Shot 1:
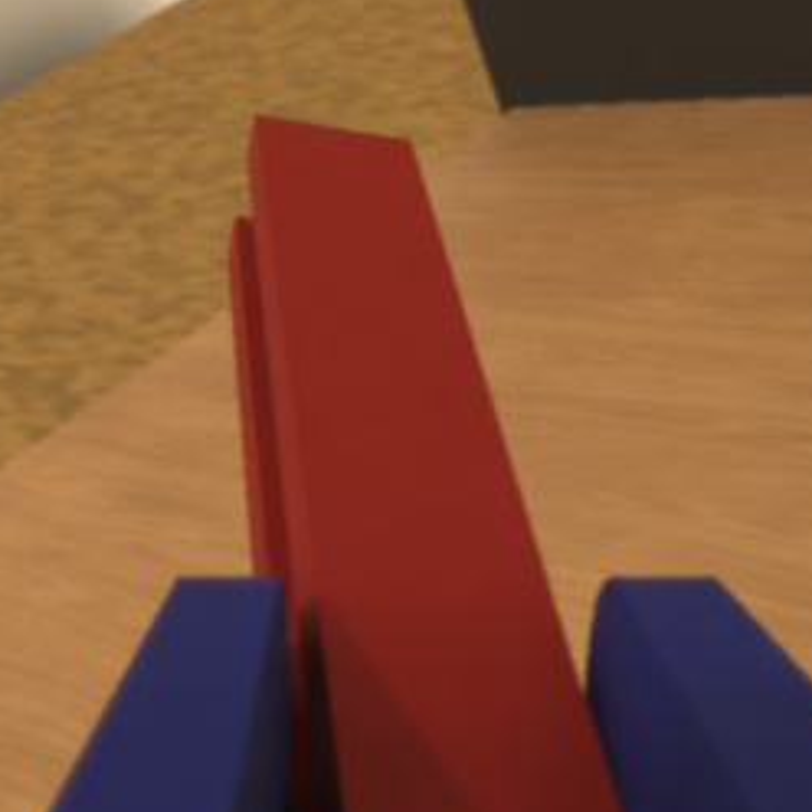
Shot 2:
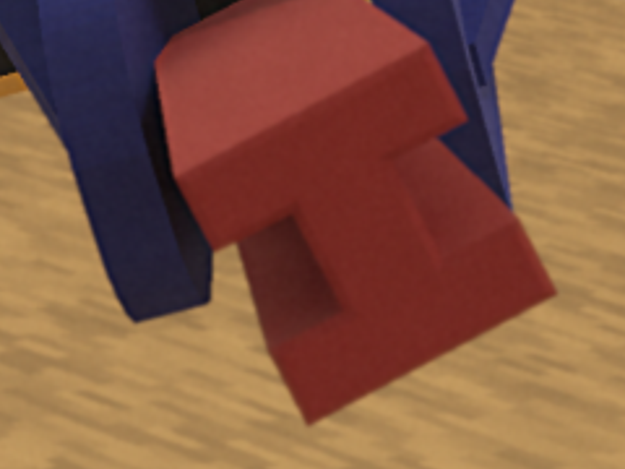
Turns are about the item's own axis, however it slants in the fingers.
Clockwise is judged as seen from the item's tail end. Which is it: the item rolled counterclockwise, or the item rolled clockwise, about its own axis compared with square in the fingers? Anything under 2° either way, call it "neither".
clockwise
